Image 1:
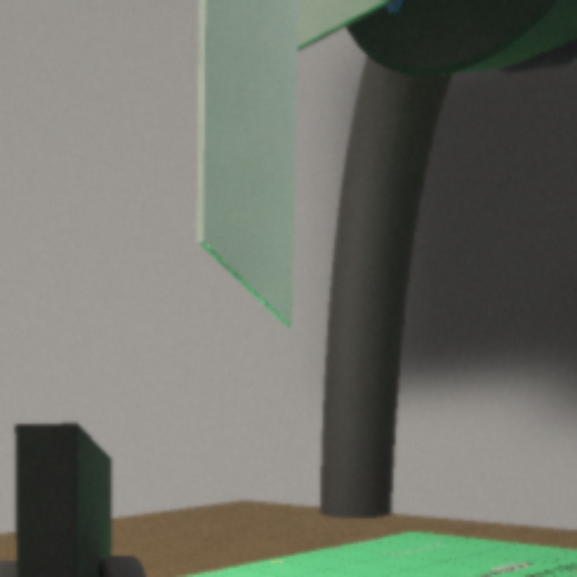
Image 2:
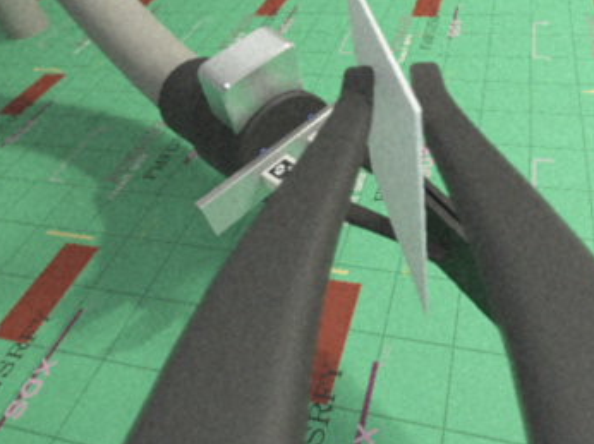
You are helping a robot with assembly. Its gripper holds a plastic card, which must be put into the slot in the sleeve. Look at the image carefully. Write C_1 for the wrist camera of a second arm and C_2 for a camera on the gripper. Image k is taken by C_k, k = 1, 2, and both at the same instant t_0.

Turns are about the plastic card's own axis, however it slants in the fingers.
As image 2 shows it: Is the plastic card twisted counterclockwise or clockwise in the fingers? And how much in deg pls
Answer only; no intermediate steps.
counterclockwise, 16 degrees

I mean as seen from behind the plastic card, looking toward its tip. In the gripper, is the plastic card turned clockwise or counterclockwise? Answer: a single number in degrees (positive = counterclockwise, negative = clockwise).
16

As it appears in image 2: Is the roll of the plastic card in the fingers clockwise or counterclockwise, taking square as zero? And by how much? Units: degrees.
counterclockwise, 16 degrees

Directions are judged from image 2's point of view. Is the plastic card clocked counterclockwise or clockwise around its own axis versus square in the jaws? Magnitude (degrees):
counterclockwise, 16 degrees
